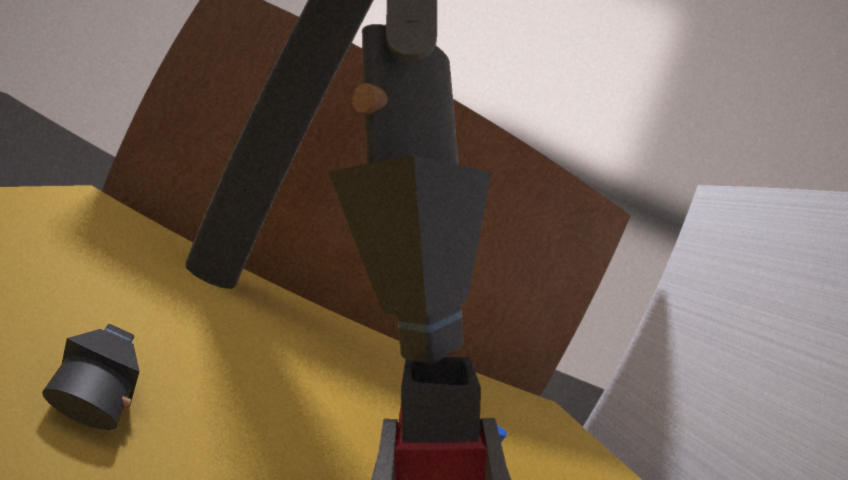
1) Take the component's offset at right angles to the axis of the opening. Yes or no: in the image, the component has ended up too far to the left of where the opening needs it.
Yes

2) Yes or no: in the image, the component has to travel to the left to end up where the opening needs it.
No

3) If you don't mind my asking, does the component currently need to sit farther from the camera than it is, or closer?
closer

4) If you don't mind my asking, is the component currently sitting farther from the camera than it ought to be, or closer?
farther

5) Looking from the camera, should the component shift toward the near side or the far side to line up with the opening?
Near side

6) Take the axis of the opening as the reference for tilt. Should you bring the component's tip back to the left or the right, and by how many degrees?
The left, 4°
